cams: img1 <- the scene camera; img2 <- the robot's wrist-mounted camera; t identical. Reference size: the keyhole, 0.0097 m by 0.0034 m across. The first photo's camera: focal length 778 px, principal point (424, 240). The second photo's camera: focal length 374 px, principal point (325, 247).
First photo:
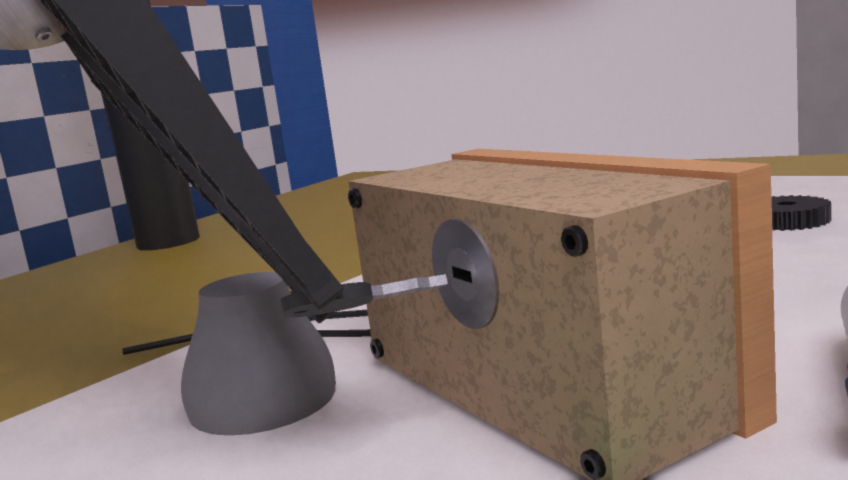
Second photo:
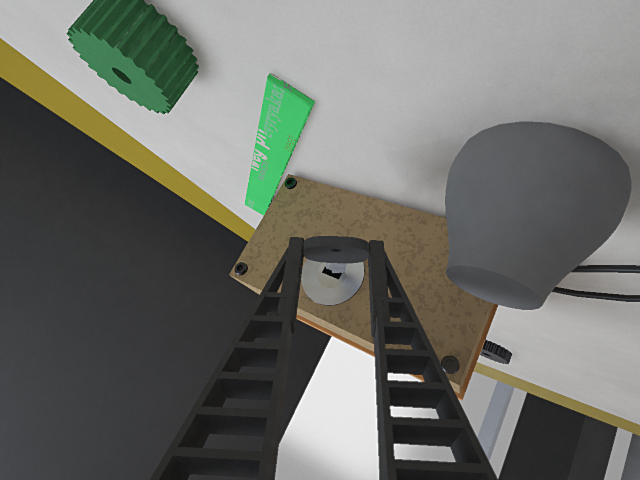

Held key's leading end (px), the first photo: (445, 279)
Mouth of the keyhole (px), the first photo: (462, 274)
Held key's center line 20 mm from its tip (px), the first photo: (374, 292)
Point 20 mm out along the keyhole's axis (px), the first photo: (399, 292)
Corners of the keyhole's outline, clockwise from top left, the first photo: (451, 265), (471, 271), (472, 283), (453, 277)
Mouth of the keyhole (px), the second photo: (331, 272)
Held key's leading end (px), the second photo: (335, 270)
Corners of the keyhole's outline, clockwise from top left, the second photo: (324, 266), (342, 273), (338, 279), (321, 272)
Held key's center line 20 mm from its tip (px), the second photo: (335, 259)
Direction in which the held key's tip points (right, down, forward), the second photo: [0.02, 0.28, 0.96]
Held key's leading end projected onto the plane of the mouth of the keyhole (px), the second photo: (337, 272)
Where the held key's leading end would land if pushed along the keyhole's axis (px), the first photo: (457, 276)
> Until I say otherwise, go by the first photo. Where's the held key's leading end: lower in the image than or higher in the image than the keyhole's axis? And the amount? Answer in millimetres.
0.2 mm lower
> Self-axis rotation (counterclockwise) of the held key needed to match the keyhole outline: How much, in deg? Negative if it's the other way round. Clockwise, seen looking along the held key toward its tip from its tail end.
-24.2
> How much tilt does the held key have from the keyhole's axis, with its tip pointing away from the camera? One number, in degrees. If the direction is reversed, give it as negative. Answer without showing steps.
-18.5
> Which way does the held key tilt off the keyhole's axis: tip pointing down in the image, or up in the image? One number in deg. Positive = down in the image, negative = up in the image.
6.3
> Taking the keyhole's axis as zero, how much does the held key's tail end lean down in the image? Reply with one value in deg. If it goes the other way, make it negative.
-6.3
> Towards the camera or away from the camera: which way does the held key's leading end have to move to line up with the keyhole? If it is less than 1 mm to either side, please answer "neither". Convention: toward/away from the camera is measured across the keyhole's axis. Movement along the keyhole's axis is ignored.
Towards
